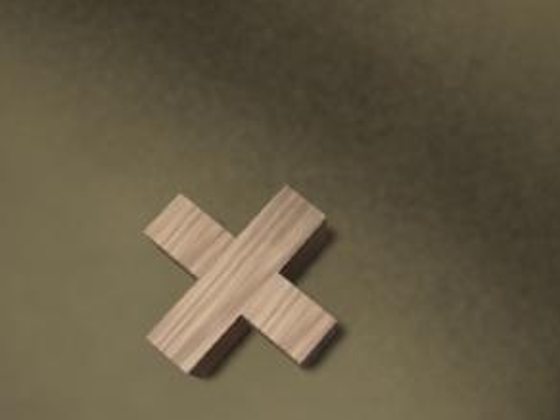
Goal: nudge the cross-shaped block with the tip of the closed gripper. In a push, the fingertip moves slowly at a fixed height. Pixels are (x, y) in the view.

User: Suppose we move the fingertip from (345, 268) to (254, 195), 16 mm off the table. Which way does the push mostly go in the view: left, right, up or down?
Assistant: left

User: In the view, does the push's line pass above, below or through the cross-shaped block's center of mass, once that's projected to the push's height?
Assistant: Above it

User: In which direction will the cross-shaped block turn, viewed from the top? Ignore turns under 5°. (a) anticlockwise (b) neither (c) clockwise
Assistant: a
